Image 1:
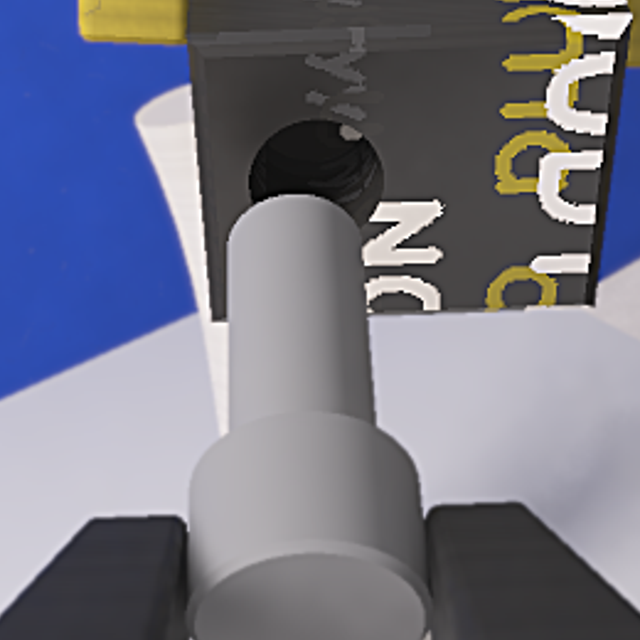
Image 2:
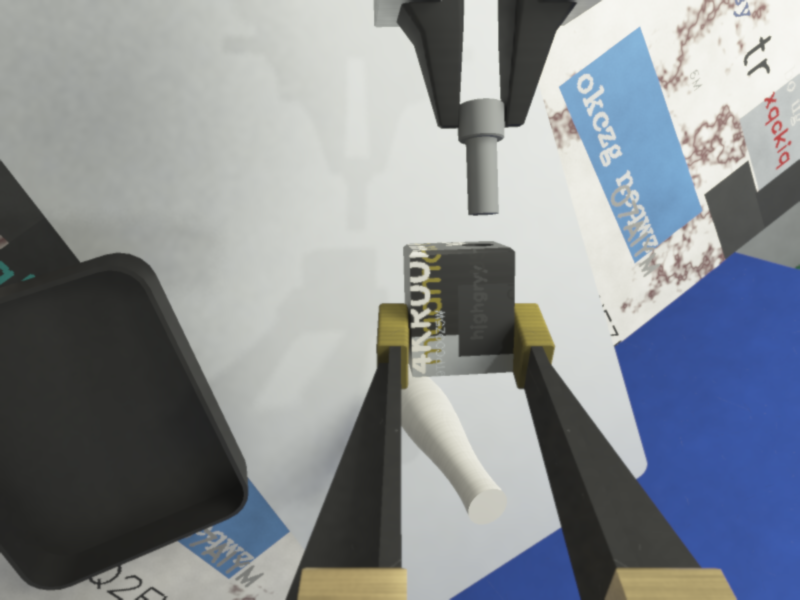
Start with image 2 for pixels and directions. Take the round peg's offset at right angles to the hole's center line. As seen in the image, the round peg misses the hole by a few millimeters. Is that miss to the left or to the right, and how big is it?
To the right, 1.7 mm
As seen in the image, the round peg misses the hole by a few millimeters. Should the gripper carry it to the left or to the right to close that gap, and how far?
To the left, 1.7 mm
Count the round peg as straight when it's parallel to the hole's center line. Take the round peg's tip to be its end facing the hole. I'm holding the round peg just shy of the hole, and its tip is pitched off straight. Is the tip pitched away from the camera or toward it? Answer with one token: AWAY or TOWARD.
TOWARD
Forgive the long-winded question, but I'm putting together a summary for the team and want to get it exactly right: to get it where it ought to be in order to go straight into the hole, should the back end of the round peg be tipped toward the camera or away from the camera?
Toward
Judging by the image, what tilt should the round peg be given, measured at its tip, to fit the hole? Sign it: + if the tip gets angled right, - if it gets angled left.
-2°
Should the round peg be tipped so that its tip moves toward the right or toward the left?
Its tip should move toward the left.
